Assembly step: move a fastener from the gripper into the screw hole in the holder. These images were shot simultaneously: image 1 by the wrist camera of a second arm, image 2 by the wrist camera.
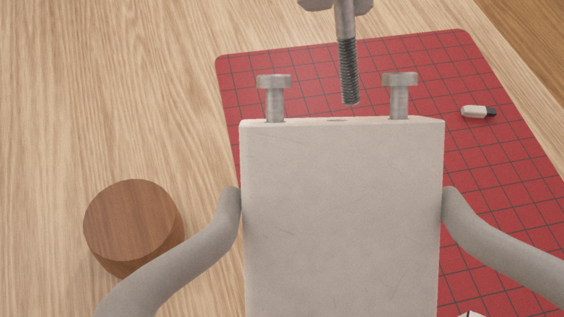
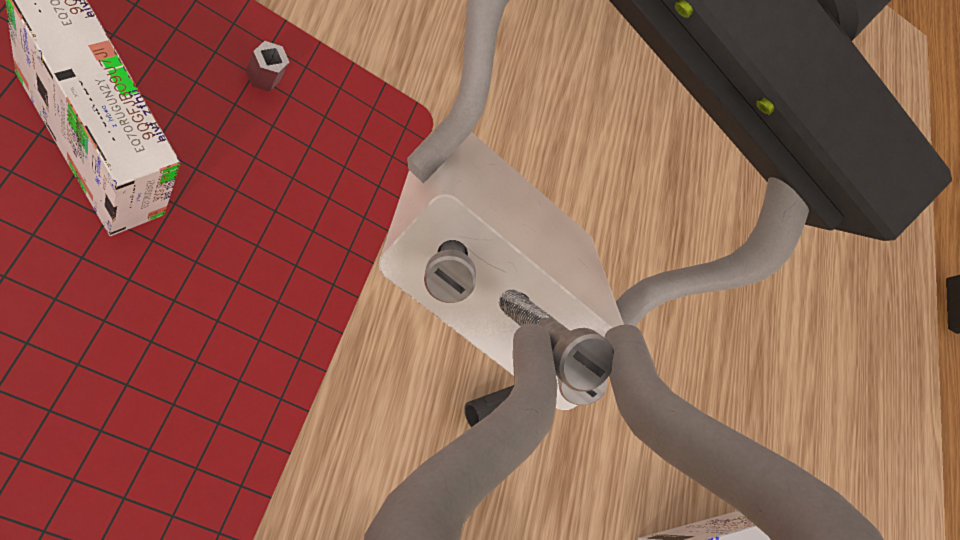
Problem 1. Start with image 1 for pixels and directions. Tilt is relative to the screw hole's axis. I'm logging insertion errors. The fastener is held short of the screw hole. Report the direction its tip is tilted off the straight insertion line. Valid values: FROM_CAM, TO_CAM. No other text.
FROM_CAM

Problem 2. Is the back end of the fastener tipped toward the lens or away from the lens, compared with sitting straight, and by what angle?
Toward the lens, 21°

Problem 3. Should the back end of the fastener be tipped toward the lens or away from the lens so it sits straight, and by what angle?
Away from the lens, 21°

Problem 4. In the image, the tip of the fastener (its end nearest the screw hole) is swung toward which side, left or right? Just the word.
right

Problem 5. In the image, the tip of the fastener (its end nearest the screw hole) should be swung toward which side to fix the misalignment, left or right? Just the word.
left

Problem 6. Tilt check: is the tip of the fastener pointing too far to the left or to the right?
right

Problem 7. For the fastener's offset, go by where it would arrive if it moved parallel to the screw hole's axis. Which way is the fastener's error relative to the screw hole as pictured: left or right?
Right

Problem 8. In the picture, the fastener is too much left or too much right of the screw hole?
Too much right

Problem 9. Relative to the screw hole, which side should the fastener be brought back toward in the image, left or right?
Left

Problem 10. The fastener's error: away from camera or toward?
Toward the camera.

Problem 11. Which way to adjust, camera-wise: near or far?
Far.
